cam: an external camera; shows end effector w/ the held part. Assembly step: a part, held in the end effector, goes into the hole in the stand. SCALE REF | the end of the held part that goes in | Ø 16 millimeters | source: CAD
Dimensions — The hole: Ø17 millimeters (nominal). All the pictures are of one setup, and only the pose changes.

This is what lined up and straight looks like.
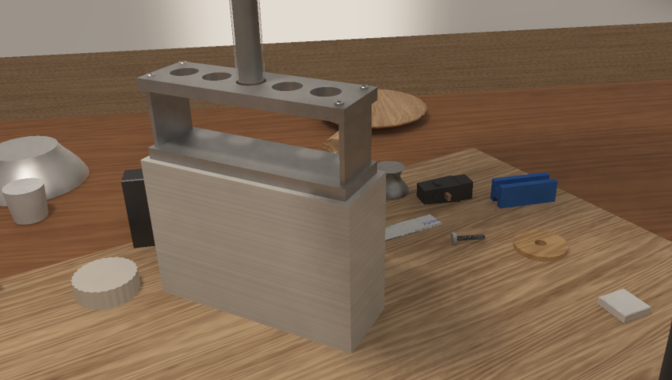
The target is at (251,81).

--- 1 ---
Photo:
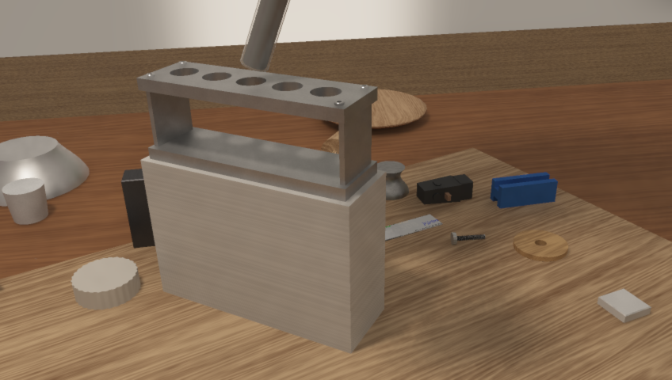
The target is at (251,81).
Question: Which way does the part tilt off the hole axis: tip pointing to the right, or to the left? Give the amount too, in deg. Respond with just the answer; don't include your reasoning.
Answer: 20.9° left

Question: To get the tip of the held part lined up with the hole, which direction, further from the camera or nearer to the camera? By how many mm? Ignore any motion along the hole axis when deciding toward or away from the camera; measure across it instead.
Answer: 0.6 mm further
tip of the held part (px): (253,66)
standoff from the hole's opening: 8.4 mm

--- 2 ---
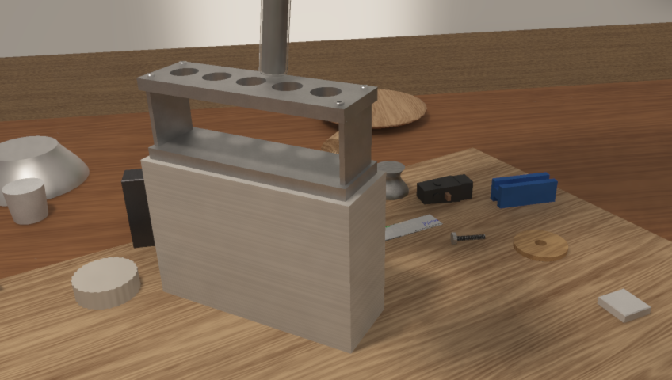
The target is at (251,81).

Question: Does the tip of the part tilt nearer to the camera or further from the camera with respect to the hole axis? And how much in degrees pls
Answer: 0.4° nearer

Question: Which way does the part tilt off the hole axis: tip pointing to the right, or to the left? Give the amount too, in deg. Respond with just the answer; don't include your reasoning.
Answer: 5.9° left
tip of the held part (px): (273,73)
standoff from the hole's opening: 4.2 mm

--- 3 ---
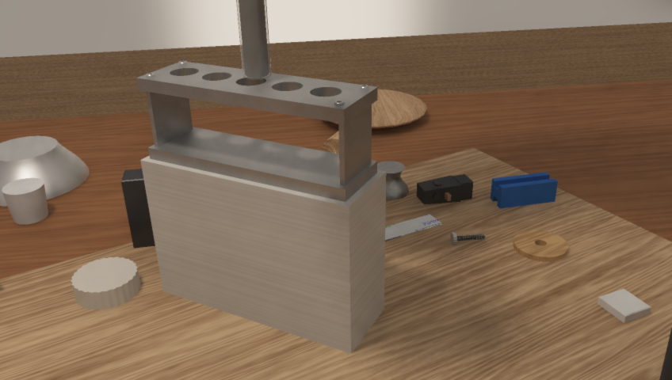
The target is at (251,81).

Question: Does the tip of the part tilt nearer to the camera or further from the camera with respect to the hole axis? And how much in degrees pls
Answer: 0.0°

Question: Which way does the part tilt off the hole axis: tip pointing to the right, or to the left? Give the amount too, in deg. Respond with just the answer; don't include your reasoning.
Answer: 0.0°

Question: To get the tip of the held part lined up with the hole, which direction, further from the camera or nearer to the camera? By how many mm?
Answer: 1.3 mm nearer
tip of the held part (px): (257,76)
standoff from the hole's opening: 2.4 mm

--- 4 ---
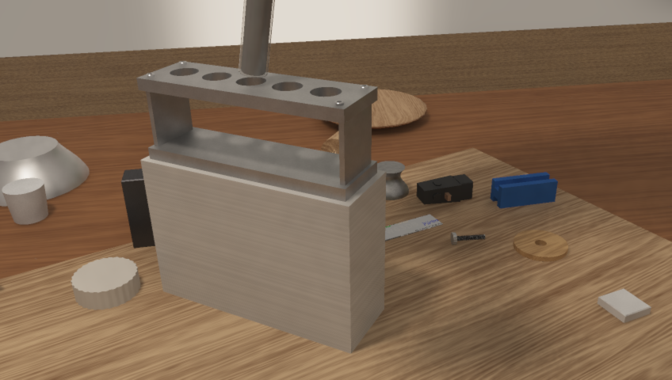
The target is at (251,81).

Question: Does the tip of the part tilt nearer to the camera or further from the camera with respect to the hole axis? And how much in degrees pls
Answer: 2.1° further

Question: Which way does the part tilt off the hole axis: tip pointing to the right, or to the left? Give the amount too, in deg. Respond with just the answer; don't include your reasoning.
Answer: 9.2° left

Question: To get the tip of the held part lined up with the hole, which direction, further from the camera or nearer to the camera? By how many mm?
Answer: 4.4 mm further
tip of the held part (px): (253,73)
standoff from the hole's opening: 5.4 mm

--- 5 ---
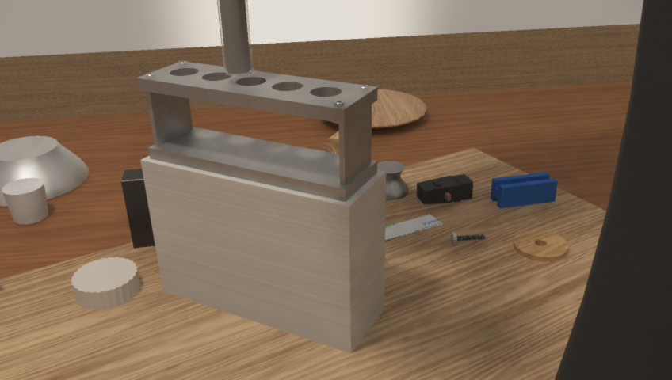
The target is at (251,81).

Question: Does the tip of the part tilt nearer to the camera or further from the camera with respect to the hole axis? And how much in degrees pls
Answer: 0.0°

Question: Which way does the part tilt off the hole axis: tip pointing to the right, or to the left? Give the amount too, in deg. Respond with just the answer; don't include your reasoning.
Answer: 0.0°
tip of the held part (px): (238,72)
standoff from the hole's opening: 5.2 mm

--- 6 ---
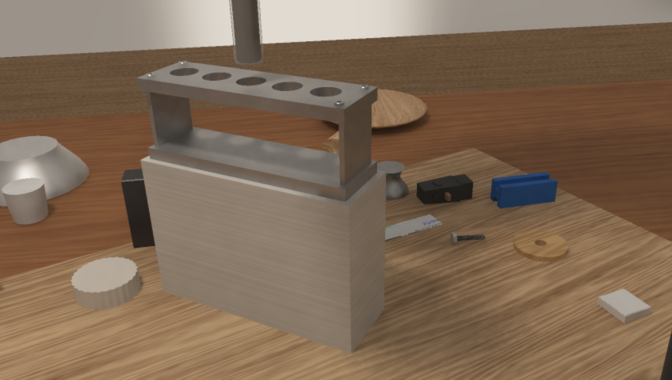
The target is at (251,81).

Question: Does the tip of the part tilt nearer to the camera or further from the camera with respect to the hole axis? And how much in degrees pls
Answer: 0.0°

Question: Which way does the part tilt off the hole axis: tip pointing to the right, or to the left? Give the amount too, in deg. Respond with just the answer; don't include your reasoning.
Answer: 0.2° left

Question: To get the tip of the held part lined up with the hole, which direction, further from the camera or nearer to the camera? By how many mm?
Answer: 0.5 mm further
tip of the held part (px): (249,61)
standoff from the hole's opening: 11.1 mm
